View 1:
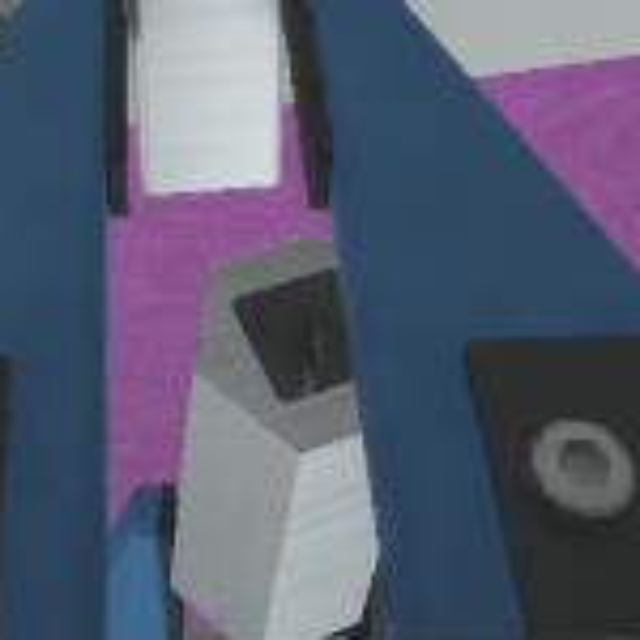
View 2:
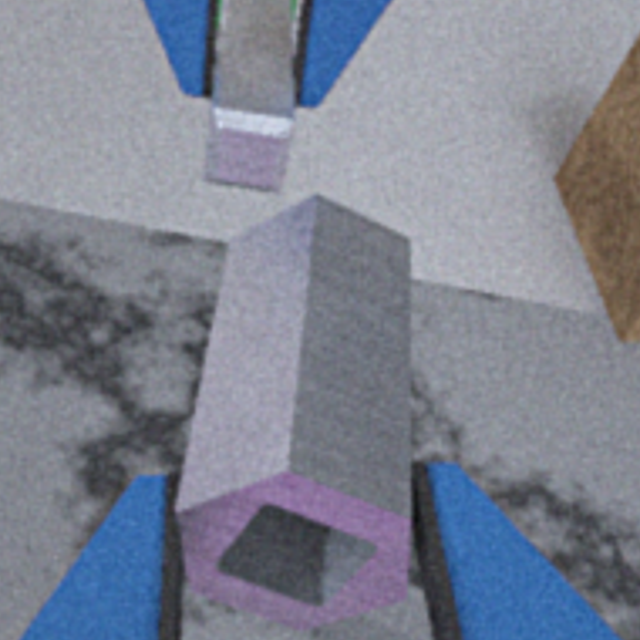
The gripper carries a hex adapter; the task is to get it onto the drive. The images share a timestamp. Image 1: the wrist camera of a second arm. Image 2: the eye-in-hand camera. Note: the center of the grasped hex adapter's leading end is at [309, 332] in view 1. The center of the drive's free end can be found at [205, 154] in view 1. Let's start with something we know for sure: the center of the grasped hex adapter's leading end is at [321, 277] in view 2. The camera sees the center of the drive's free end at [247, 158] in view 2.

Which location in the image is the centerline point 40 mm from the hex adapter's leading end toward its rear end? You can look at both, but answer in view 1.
[273, 523]
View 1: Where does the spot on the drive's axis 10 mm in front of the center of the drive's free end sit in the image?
[207, 227]
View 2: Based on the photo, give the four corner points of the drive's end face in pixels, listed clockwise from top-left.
[218, 121], [287, 132], [276, 193], [209, 183]
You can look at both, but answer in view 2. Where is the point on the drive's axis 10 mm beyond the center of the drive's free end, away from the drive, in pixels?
[246, 191]
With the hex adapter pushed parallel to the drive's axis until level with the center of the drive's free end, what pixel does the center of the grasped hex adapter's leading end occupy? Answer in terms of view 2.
[315, 173]
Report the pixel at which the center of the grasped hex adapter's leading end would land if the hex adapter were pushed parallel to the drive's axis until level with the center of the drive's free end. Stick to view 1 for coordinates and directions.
[315, 138]
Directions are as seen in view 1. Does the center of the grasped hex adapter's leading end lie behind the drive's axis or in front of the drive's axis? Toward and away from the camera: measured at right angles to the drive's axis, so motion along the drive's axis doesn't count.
behind
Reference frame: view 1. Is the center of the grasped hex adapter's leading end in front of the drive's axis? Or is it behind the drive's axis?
behind
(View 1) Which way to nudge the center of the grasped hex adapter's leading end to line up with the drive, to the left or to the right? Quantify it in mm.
left, 10.4 mm
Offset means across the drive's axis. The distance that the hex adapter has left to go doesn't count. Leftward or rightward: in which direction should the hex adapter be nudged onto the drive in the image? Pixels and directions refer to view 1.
Leftward
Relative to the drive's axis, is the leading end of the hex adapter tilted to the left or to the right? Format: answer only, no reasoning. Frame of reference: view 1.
right
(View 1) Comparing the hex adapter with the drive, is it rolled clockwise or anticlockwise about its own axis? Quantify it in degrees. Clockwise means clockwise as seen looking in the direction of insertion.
clockwise, 16.8°
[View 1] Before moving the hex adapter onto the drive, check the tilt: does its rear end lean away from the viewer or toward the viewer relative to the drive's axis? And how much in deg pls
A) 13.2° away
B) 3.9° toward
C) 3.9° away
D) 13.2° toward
C
